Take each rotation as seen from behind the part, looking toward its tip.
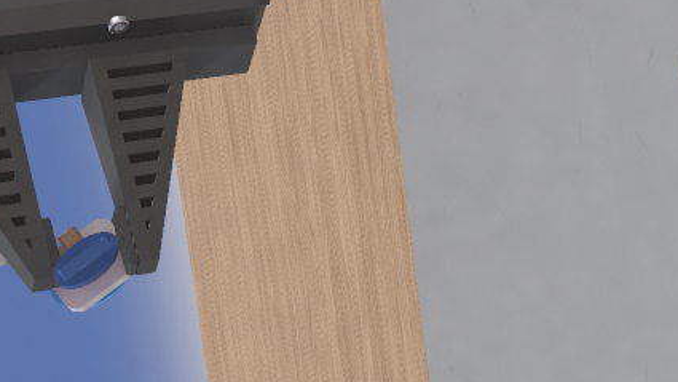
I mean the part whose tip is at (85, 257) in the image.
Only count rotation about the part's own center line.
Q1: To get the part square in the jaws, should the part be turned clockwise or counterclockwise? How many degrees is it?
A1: Counterclockwise, 27°

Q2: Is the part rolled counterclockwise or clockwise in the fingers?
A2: Clockwise
